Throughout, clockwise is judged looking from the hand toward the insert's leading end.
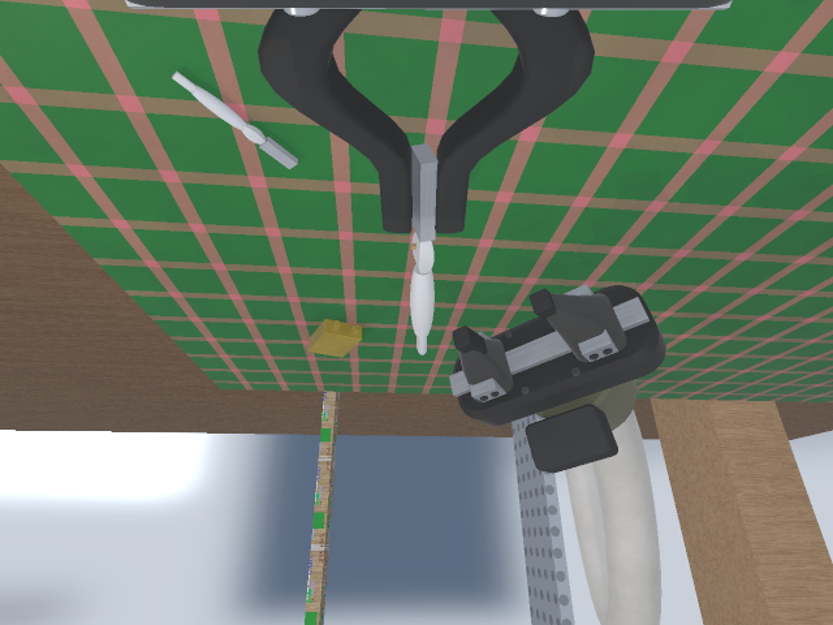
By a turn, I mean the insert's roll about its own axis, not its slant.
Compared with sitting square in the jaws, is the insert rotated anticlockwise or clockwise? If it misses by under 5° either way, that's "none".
anticlockwise
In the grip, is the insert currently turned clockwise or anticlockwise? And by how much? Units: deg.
anticlockwise, 17°
